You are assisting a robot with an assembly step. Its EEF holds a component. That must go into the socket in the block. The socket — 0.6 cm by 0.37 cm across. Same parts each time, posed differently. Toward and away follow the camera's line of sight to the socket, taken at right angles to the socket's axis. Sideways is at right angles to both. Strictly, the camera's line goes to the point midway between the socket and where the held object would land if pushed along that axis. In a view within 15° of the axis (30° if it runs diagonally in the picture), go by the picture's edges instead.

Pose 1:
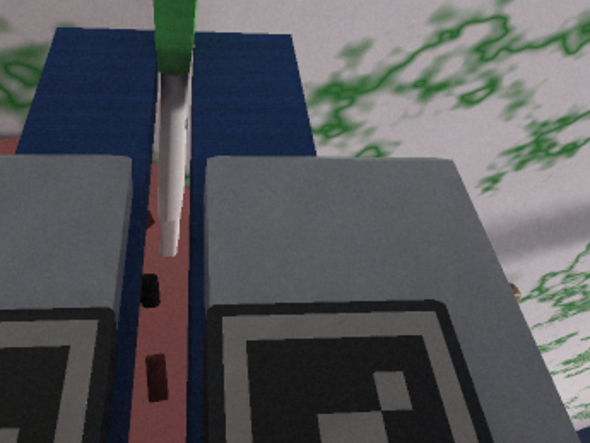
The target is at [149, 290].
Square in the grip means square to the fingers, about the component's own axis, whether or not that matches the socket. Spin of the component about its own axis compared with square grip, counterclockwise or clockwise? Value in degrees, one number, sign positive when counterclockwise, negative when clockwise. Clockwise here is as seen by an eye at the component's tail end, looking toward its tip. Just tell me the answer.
-5
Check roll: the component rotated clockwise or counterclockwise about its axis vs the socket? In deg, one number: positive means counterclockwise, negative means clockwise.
-15
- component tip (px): [169, 242]

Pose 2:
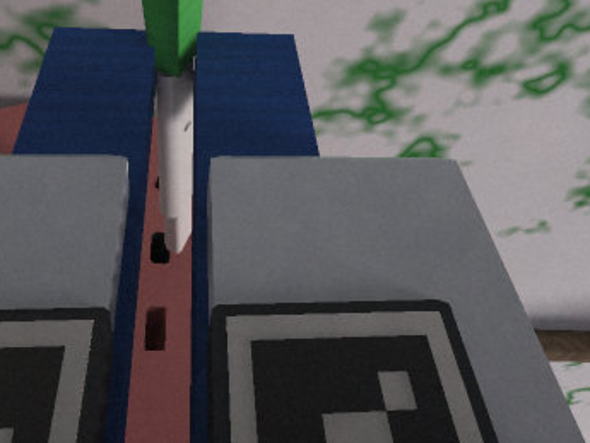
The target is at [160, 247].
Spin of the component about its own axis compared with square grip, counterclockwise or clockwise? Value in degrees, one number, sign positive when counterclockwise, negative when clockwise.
-27
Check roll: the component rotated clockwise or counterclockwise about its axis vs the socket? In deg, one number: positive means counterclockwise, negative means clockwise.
-27
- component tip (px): [178, 238]

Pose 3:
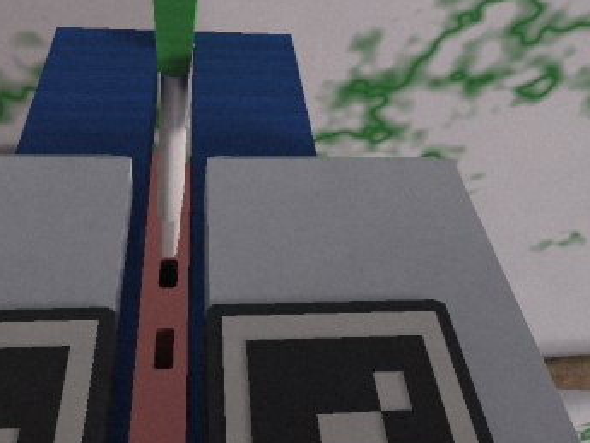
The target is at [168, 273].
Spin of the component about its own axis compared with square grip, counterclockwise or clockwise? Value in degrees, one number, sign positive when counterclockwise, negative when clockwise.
-5
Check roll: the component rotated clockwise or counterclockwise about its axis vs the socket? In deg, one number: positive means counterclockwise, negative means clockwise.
-5
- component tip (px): [169, 242]

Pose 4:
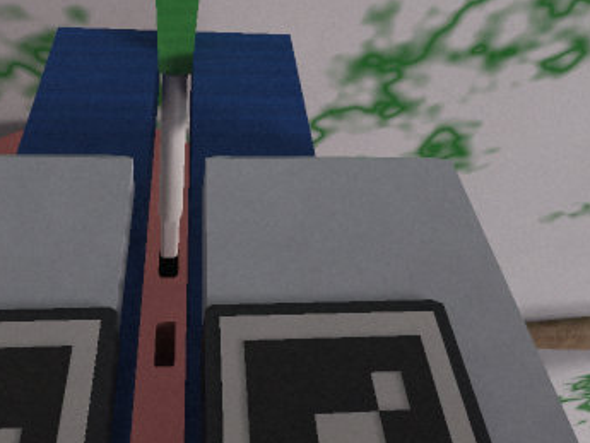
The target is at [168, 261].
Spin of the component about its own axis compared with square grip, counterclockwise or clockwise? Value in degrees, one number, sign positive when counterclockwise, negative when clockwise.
0
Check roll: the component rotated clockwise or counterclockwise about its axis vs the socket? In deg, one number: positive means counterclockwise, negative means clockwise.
0
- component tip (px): [169, 243]

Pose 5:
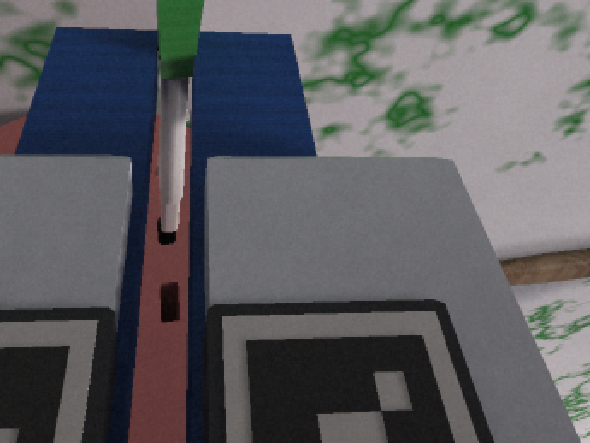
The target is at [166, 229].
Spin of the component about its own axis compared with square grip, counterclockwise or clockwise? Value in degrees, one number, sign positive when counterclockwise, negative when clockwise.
7
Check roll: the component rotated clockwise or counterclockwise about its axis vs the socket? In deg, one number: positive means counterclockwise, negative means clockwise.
2
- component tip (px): [168, 217]

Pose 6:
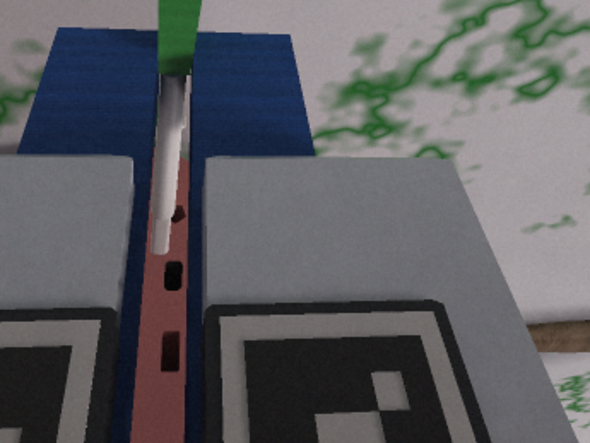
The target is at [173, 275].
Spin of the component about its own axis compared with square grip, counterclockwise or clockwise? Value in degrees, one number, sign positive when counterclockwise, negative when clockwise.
0
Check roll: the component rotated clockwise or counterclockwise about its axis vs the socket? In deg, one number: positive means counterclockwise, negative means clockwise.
0
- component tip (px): [159, 240]

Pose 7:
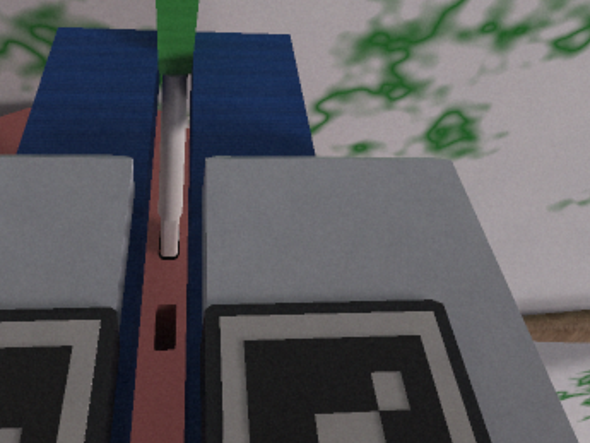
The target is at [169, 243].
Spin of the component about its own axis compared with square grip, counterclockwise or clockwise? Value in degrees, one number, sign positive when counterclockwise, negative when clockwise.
0
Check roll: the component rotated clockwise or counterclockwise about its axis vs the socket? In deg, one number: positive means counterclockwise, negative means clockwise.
0
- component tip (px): [169, 242]

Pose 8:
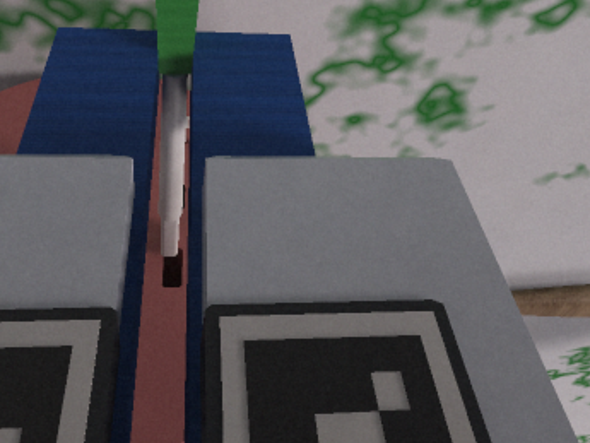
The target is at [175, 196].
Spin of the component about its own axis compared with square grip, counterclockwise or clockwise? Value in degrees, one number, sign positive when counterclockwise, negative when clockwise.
0
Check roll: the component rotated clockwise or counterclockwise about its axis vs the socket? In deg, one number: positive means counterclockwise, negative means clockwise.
0
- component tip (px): [169, 242]
